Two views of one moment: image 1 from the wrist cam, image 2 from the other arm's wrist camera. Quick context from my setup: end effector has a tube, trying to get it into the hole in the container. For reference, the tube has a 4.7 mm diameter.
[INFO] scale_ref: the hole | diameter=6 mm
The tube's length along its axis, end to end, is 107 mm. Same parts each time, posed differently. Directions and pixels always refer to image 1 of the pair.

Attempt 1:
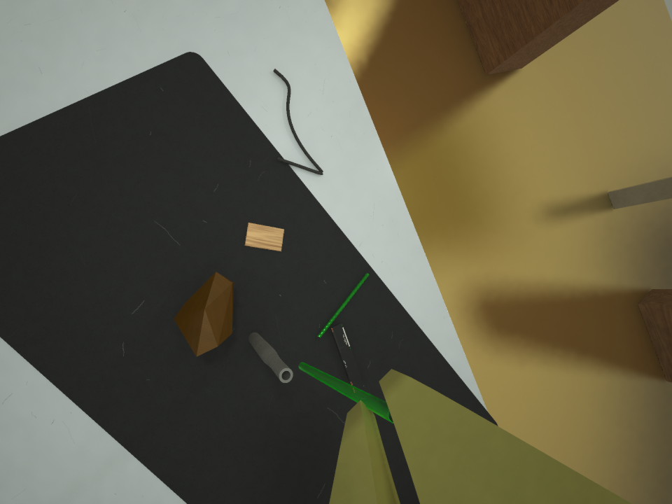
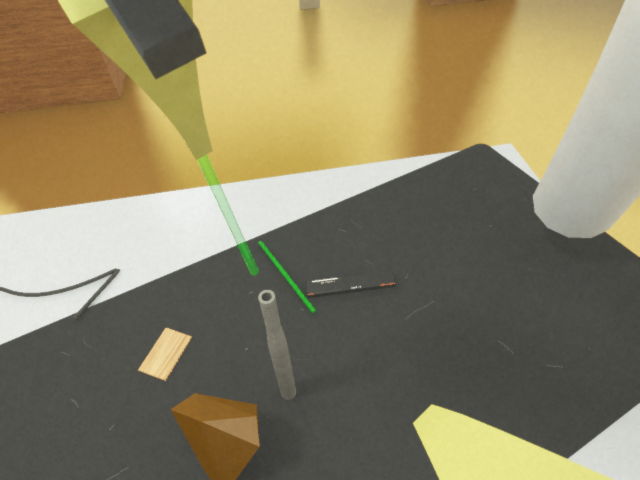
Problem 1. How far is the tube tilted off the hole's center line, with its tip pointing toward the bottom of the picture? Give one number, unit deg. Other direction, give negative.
+7
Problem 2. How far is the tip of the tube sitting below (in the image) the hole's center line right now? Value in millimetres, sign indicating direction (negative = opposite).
-8.1
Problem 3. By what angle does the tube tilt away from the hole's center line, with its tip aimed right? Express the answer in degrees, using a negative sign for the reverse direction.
+2
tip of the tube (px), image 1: [302, 366]

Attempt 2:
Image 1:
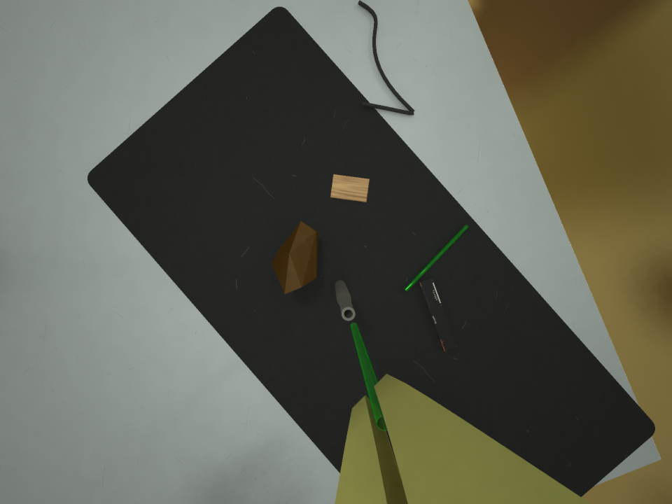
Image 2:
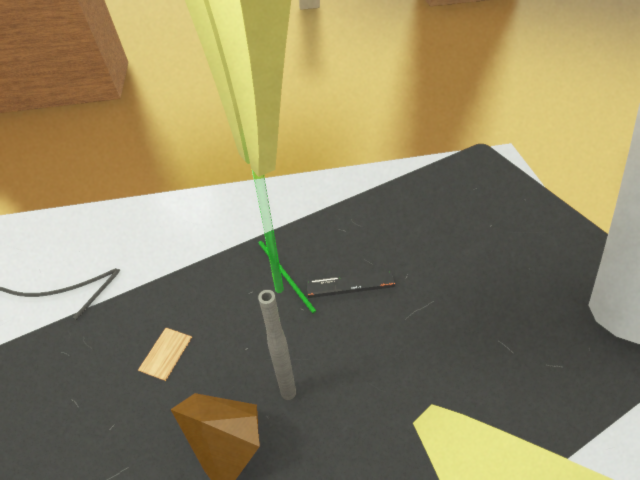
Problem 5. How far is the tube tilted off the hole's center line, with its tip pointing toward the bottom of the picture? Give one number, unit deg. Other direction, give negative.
0
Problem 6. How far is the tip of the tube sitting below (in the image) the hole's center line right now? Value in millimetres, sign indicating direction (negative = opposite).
+7.2
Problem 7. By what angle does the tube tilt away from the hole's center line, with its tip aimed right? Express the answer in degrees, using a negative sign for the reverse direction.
0
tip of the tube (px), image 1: [353, 326]

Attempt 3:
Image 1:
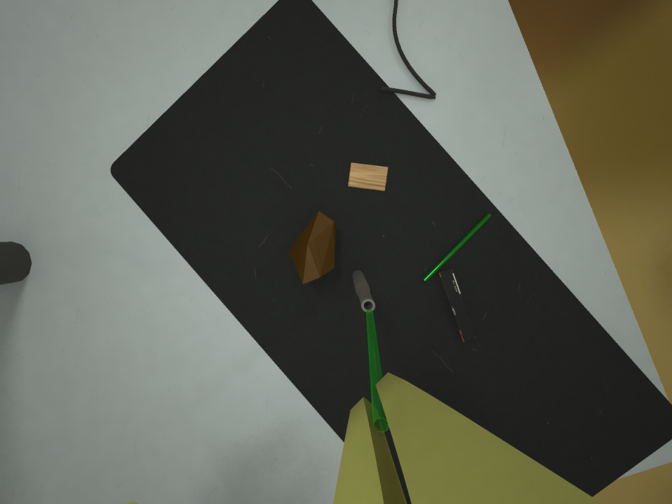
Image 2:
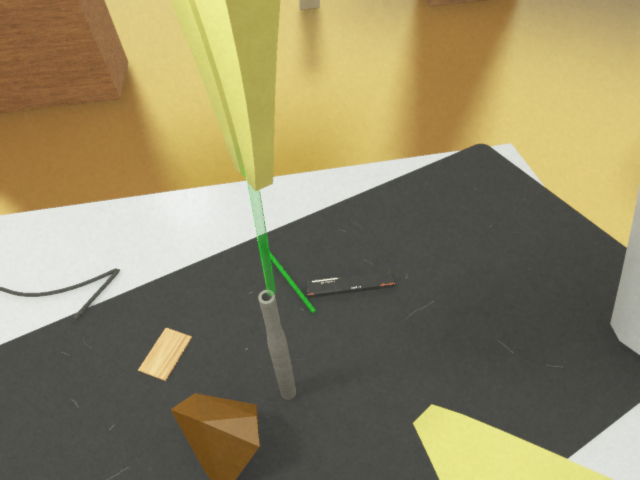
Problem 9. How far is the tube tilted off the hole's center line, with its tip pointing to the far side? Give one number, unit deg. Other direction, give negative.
-2
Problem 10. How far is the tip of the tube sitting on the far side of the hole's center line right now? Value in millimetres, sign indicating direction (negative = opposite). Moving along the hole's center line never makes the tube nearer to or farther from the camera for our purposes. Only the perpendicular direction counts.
+3.4
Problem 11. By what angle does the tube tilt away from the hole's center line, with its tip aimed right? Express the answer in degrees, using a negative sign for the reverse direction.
+4
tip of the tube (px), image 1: [369, 312]

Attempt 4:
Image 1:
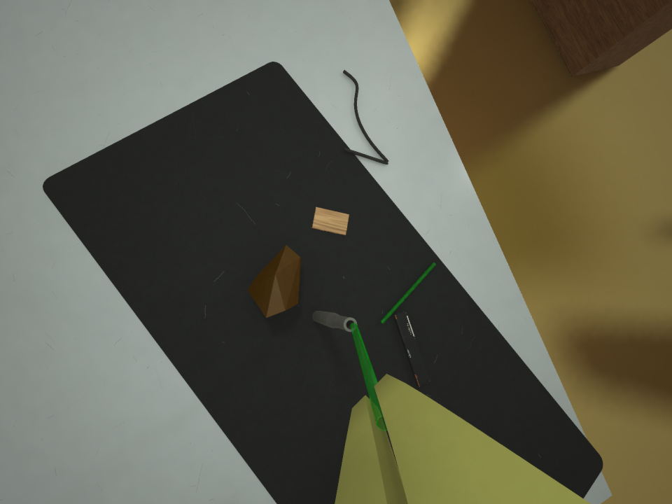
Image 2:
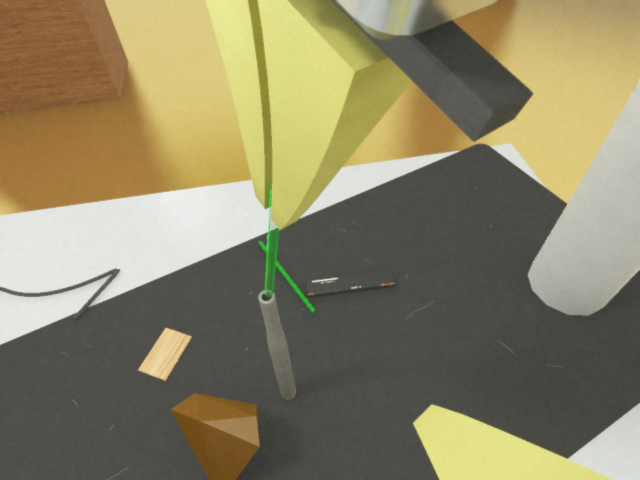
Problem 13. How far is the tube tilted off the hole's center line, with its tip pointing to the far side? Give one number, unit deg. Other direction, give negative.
+8
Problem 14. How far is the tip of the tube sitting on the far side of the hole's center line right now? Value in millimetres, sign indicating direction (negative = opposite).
+2.2
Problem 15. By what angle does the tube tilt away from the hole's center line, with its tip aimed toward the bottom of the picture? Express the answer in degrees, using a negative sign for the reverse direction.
-14
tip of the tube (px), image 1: [353, 326]

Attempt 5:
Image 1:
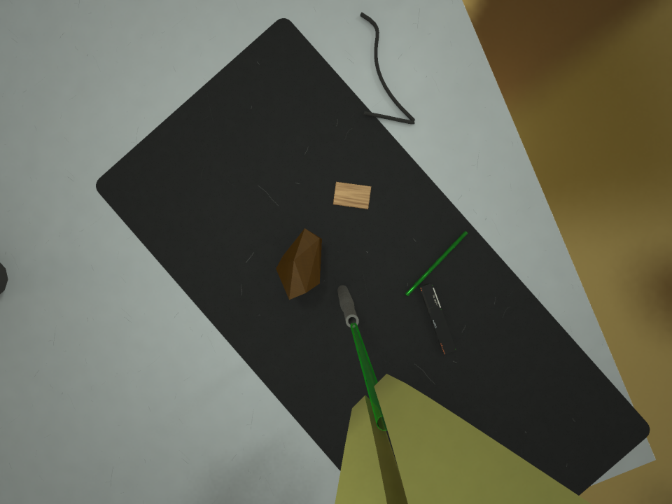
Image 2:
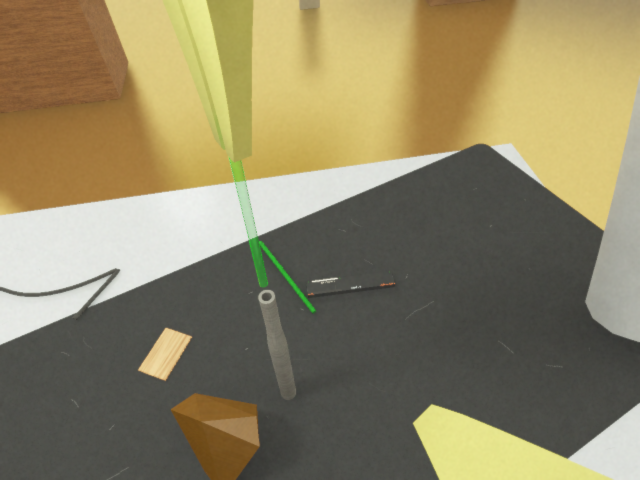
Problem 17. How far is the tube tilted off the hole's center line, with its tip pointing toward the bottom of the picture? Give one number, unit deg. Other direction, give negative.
0
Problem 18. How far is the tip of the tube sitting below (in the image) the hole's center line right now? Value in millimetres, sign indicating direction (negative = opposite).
0.0
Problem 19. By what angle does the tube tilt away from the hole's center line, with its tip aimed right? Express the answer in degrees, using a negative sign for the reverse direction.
0
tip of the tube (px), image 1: [353, 326]

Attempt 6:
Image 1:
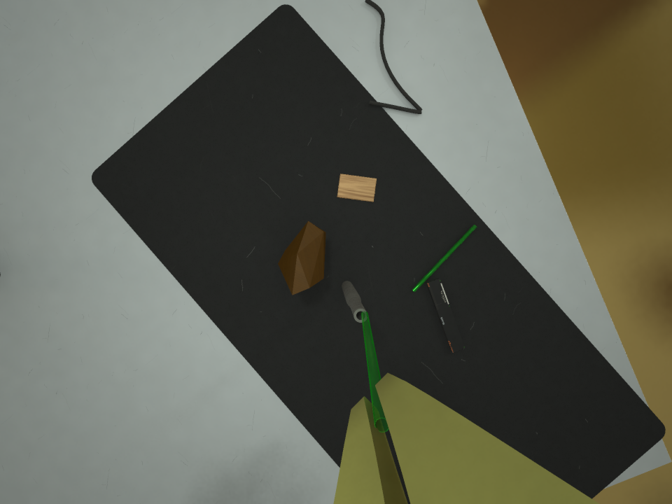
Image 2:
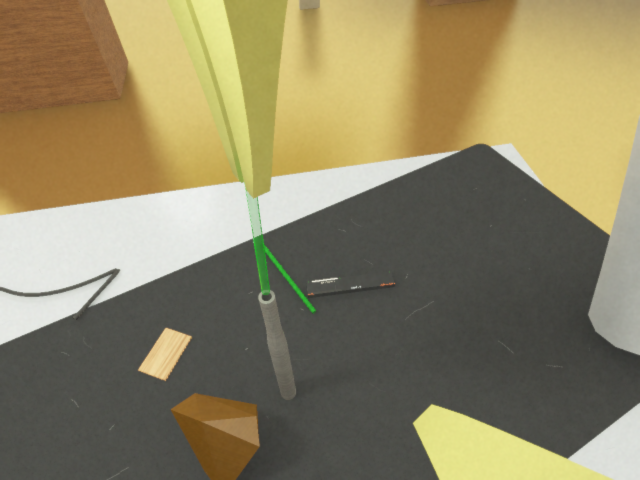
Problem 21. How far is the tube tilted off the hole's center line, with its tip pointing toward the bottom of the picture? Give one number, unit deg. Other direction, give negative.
-5
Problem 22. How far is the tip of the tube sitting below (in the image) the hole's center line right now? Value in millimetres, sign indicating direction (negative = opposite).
-1.0
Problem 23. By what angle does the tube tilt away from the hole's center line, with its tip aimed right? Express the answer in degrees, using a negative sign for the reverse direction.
+4
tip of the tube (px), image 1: [364, 314]
